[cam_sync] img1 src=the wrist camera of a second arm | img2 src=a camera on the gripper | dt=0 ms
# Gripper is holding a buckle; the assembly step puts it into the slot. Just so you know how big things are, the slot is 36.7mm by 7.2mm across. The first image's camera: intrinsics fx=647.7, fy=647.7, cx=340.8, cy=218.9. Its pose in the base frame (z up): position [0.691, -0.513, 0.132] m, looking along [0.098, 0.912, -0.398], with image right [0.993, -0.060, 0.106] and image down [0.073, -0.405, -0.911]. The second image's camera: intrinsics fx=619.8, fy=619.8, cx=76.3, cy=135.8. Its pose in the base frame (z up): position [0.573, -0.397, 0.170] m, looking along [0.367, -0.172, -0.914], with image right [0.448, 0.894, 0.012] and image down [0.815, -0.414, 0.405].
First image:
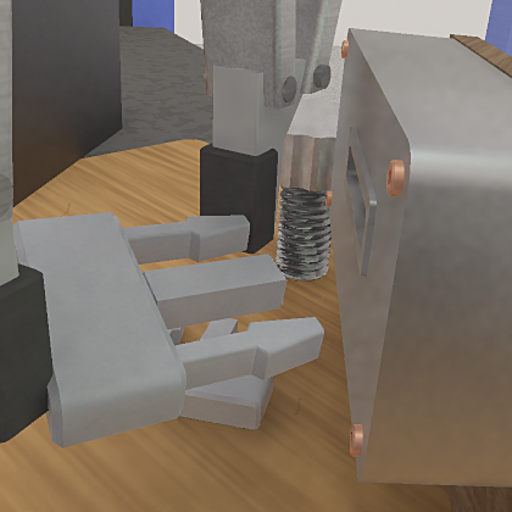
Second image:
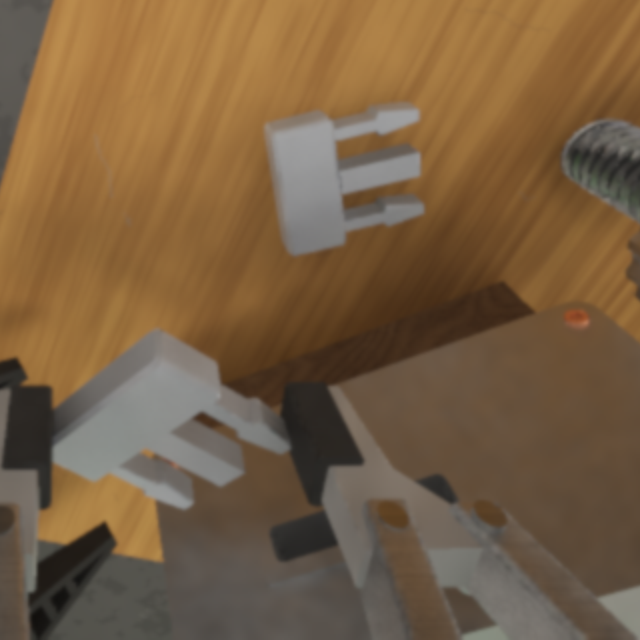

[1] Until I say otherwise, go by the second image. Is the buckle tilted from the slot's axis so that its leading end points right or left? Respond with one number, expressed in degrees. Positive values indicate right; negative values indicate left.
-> 27
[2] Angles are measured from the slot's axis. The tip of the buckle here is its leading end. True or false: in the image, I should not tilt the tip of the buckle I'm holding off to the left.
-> False
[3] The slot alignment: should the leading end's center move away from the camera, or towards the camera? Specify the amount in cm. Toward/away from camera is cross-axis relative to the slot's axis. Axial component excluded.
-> Towards, 1.2 cm
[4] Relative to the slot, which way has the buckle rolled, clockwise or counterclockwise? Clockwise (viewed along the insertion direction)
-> Clockwise
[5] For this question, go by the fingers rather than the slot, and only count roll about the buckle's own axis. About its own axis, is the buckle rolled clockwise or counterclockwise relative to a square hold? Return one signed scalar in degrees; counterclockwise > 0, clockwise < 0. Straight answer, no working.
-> -8
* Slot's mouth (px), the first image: [354, 190]
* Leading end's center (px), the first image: [276, 280]
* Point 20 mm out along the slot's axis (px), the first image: [247, 182]
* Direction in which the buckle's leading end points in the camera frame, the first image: [0.86, -0.10, 0.51]
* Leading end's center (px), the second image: [232, 466]
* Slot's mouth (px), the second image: [360, 518]
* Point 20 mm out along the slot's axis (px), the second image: [330, 454]
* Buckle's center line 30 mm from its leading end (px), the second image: [120, 407]
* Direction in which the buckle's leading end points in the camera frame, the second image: [0.80, 0.53, 0.27]
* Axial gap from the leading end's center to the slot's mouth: 1.3 cm
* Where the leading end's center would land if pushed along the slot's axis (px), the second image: [254, 504]
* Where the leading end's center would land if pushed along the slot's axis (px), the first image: [357, 285]
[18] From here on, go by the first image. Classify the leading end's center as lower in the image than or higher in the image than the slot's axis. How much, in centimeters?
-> Lower, 1.7 cm
